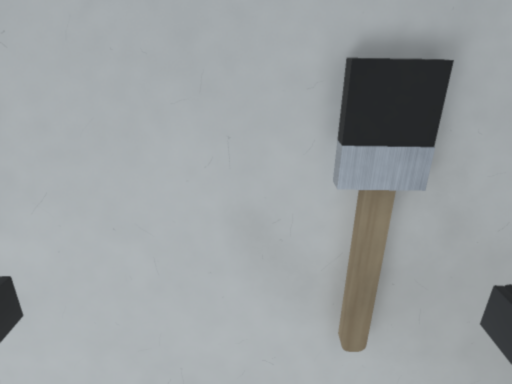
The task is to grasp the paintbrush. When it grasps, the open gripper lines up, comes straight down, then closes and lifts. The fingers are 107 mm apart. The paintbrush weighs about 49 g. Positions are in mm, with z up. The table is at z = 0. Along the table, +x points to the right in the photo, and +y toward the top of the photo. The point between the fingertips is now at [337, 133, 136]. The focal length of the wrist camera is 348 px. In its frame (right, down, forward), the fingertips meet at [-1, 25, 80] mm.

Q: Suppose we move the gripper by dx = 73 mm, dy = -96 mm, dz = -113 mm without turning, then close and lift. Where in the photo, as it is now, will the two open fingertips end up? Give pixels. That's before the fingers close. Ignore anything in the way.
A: [286, 297] and [454, 300]

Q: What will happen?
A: The fingers miss it, and close on air.

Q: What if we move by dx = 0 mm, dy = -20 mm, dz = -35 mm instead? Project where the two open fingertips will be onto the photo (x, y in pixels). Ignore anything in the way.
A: [99, 273] and [408, 279]

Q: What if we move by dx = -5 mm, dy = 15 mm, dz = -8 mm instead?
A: [2, 222] and [458, 230]

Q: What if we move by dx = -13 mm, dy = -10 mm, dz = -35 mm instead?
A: [53, 249] and [374, 255]

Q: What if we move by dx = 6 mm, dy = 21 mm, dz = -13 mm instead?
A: [52, 188] and [500, 197]

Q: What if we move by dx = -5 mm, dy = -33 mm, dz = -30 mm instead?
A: [86, 314] and [395, 320]
